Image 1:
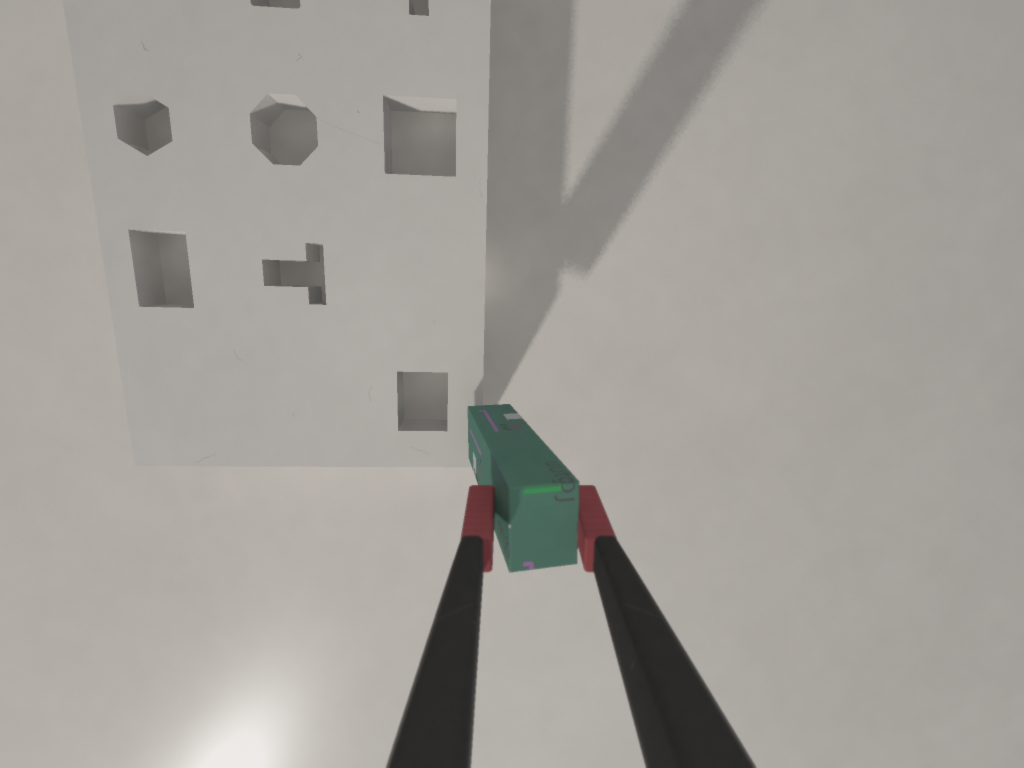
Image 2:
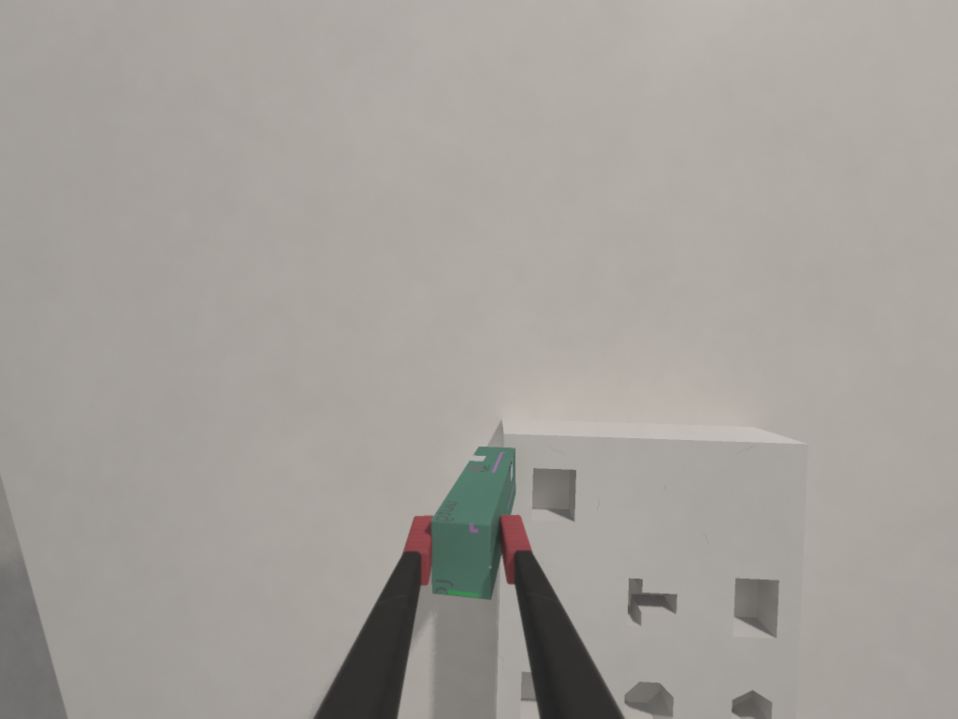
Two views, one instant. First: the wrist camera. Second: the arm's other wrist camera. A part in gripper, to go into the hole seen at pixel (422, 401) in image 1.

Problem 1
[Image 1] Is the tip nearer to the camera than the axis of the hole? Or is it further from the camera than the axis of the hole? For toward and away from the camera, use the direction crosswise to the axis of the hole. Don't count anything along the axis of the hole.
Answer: further
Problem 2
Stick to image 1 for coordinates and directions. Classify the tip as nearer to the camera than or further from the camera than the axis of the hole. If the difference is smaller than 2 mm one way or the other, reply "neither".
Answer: further
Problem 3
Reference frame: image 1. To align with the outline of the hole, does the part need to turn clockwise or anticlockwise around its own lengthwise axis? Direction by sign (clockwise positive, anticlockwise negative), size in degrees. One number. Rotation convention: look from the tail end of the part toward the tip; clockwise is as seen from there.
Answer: 1.7
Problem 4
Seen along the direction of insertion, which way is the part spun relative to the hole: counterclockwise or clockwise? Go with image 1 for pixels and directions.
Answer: It's spun counterclockwise.
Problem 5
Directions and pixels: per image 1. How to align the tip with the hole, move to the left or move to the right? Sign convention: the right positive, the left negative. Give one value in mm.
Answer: -26.0
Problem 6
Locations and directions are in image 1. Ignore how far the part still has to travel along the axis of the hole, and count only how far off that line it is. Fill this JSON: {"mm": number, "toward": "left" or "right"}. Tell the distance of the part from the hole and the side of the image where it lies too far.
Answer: {"mm": 26.0, "toward": "right"}
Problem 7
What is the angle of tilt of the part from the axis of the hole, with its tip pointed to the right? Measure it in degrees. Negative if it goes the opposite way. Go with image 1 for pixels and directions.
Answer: -7.8
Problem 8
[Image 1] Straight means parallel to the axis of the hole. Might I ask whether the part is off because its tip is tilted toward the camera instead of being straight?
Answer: No
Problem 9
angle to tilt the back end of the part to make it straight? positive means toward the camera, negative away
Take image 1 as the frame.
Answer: -3.3°
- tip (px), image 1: (488, 430)
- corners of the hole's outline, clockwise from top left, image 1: (396, 371), (447, 372), (447, 431), (398, 430)
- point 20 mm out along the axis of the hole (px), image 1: (415, 418)
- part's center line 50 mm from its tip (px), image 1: (519, 484)
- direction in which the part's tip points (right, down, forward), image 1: [-0.20, -0.18, 0.96]
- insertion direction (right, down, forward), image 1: [-0.06, -0.22, 0.97]
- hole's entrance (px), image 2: (553, 495)
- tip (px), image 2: (497, 469)
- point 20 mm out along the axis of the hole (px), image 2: (561, 513)
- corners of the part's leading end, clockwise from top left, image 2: (478, 446), (515, 447), (515, 493), (479, 491)
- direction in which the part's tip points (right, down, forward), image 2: [0.19, -0.06, 0.98]
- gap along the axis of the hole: 1.6 mm
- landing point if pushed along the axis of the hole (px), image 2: (497, 468)
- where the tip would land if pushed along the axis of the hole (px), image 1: (488, 429)
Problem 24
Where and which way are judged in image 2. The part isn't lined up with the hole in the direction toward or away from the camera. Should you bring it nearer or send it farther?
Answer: Farther
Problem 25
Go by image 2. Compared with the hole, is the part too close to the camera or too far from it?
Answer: Too close
